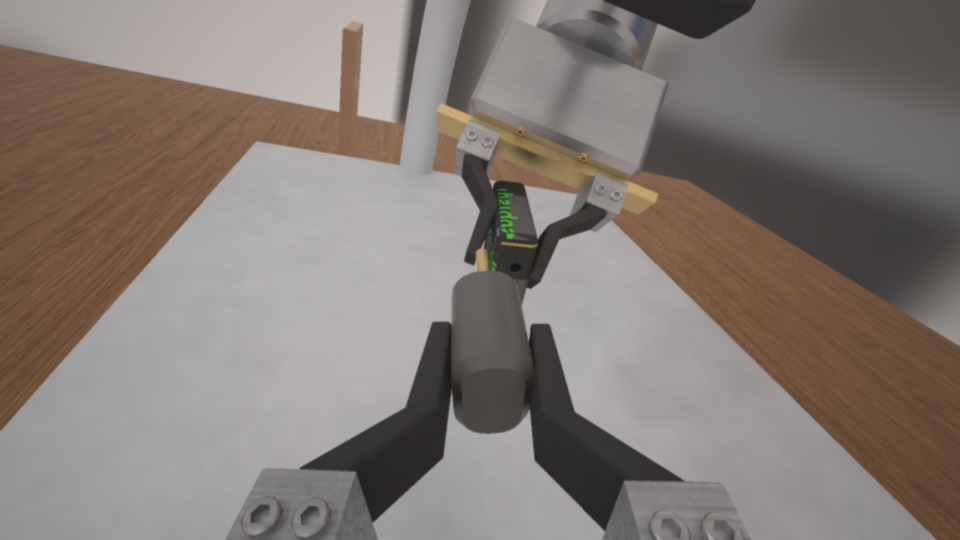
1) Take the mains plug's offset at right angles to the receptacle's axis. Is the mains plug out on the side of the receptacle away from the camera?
No

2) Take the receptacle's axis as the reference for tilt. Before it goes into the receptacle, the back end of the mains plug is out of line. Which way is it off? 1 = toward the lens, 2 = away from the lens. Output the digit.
2

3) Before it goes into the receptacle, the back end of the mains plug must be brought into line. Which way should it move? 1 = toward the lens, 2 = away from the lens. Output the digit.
1

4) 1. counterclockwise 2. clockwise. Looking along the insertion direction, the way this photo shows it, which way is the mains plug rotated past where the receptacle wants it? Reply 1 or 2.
1

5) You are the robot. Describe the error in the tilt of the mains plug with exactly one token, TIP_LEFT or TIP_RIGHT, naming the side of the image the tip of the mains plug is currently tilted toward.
TIP_LEFT

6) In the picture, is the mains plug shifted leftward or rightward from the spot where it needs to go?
It's shifted leftward.

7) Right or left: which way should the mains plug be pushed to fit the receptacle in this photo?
It should be pushed to the right.

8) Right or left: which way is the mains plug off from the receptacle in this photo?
It's off to the left.
